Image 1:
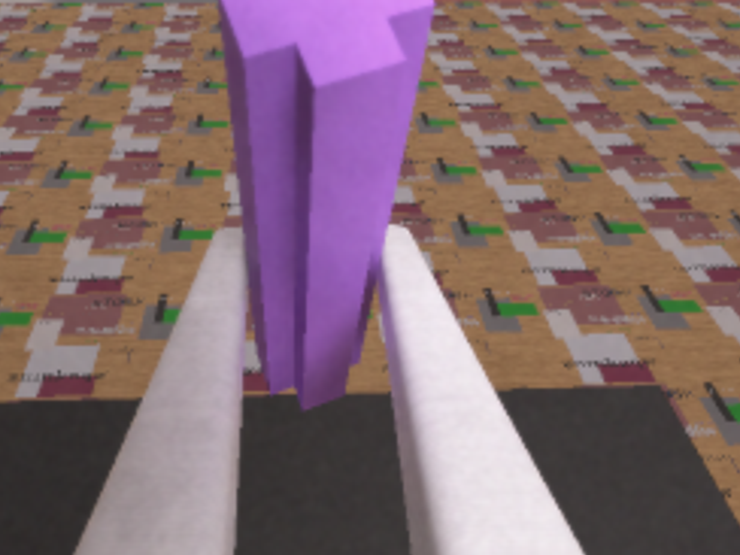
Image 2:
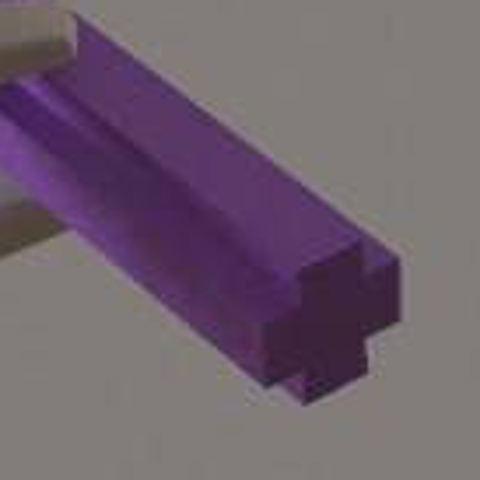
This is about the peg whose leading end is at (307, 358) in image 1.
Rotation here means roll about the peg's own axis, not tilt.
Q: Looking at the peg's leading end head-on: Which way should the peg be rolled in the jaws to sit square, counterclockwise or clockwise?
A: counterclockwise
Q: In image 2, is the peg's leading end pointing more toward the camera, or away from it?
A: toward
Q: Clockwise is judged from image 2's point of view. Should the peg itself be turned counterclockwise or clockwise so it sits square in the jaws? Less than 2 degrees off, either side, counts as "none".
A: counterclockwise
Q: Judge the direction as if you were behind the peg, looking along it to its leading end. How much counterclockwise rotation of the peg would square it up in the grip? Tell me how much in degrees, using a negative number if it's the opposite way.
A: -19
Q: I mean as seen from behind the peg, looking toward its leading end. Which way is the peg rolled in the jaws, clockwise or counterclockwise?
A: counterclockwise
